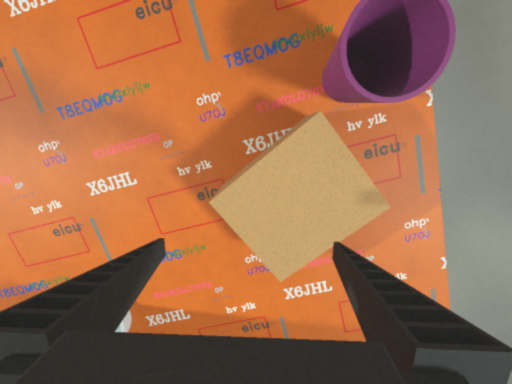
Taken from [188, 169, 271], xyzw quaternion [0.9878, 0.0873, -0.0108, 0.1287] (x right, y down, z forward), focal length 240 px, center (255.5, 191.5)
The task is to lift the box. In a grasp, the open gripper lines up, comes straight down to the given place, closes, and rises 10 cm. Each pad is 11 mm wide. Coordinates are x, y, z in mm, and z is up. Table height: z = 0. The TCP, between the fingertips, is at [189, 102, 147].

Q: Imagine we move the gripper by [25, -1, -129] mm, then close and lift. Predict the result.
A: A finger hits the box on the way in.

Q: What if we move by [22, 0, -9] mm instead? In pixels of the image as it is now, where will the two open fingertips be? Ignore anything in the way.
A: [206, 245] and [365, 249]

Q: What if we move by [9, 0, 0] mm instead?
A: [181, 249] and [349, 253]
